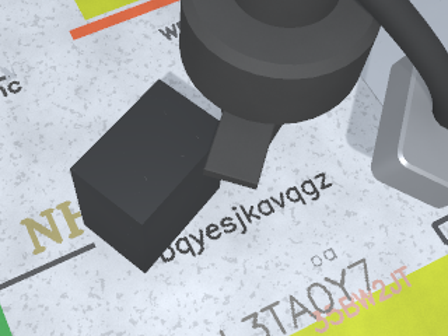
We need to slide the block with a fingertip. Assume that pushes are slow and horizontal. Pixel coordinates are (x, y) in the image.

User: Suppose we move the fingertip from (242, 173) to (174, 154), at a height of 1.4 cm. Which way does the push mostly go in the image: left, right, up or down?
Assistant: left

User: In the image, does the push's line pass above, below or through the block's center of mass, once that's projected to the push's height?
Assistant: Above it

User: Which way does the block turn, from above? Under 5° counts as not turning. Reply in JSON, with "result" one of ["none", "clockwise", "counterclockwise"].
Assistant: {"result": "counterclockwise"}
